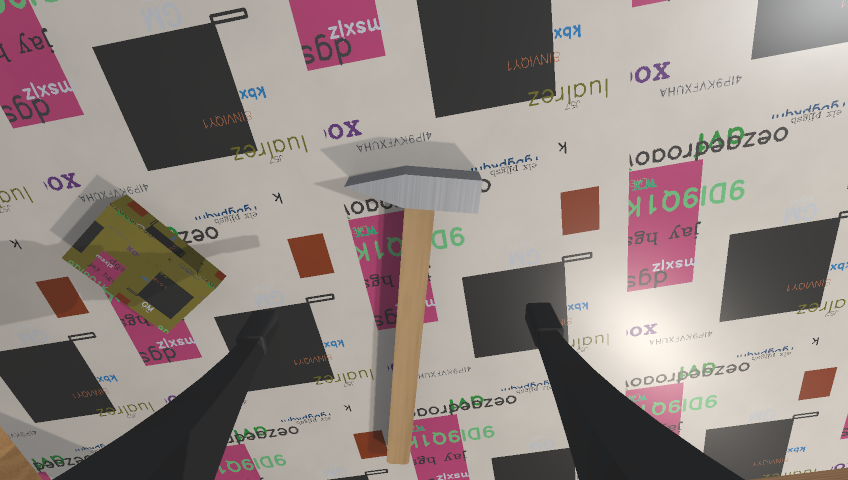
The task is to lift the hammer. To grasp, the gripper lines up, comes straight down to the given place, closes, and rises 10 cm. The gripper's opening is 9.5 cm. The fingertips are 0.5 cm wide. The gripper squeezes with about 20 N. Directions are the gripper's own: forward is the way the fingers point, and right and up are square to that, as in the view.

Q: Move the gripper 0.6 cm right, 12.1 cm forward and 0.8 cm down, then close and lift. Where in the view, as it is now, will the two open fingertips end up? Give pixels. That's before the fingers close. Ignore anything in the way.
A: [345, 220] and [491, 216]

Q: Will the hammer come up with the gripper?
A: No

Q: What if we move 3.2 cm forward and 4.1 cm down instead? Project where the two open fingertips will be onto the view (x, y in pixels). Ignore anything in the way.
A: [311, 350] and [504, 345]

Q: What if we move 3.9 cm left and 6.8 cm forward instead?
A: [244, 246] and [423, 241]

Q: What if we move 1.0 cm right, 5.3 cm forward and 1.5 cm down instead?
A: [333, 283] and [519, 278]

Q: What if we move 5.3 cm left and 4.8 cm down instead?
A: [173, 415] and [393, 409]

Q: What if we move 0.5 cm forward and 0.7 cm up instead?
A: [279, 295] and [523, 288]

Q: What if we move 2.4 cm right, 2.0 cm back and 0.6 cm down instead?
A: [332, 364] and [605, 357]

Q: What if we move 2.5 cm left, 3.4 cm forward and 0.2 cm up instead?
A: [245, 272] and [453, 266]

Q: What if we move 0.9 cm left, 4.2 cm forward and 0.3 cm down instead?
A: [288, 272] and [487, 266]
